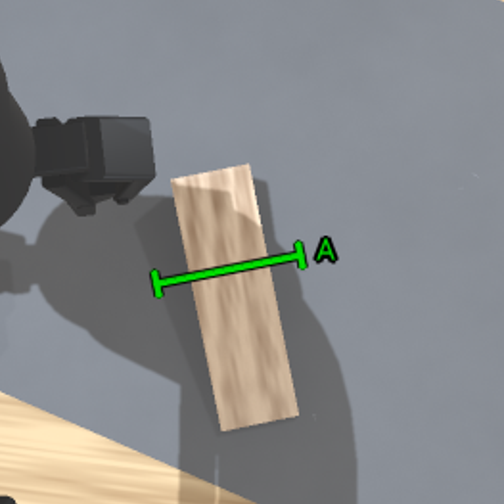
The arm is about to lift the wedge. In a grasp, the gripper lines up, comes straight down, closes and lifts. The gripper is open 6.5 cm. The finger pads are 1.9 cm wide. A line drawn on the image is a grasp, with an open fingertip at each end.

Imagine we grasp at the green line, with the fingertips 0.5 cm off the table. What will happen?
It's held firmly, and lifts cleanly.
